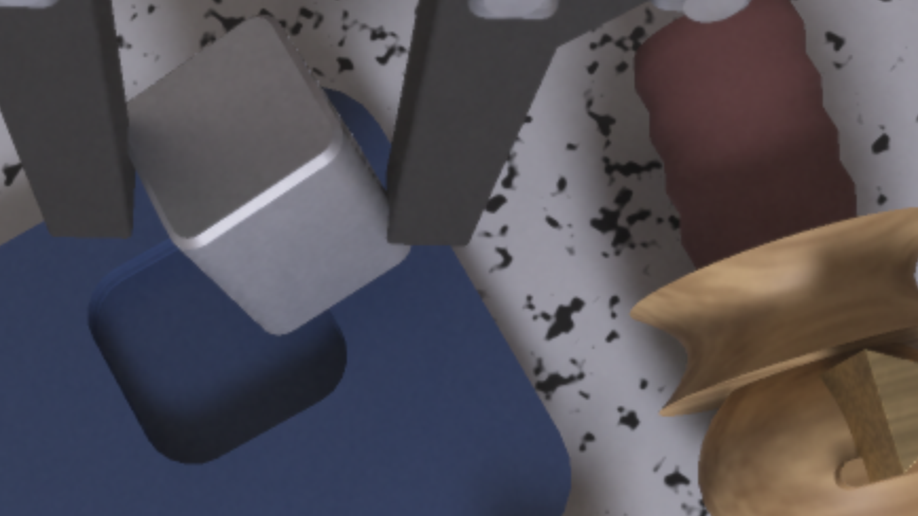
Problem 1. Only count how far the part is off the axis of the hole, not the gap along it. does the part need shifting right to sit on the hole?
no
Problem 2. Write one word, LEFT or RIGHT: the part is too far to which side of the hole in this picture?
RIGHT
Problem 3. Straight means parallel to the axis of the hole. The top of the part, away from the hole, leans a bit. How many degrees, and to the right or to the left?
17° to the left
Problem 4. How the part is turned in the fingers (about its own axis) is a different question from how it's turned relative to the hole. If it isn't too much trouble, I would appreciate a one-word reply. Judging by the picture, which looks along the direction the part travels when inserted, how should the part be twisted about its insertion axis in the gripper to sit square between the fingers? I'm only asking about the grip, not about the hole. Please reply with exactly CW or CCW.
CW
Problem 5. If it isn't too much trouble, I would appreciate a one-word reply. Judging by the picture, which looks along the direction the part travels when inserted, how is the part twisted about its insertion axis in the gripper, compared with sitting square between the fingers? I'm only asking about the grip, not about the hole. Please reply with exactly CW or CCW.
CCW
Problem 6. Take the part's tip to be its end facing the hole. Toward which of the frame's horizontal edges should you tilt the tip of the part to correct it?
Toward the top edge
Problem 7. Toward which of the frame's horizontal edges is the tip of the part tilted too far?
Toward the bottom edge
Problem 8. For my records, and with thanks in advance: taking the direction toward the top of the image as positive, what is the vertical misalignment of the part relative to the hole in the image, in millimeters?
+9.4 mm
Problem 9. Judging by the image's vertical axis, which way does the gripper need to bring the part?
Down
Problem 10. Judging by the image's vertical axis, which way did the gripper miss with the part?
Up
